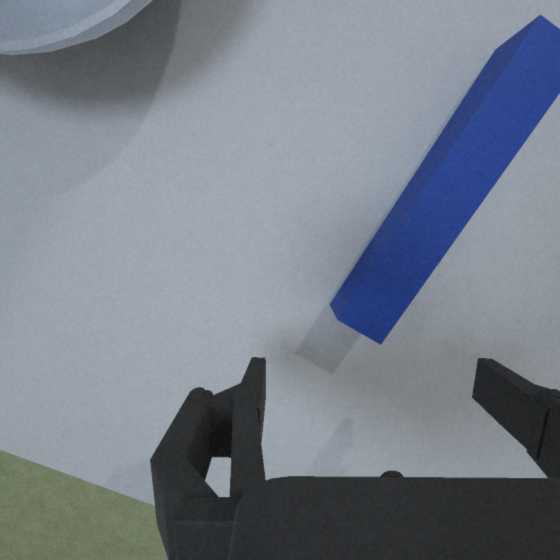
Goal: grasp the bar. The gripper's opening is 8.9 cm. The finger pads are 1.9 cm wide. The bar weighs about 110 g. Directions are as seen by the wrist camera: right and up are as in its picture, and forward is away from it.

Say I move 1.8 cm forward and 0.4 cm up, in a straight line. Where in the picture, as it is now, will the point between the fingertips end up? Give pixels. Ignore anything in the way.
[359, 358]

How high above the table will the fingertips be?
4.0 cm

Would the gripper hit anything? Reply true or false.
false
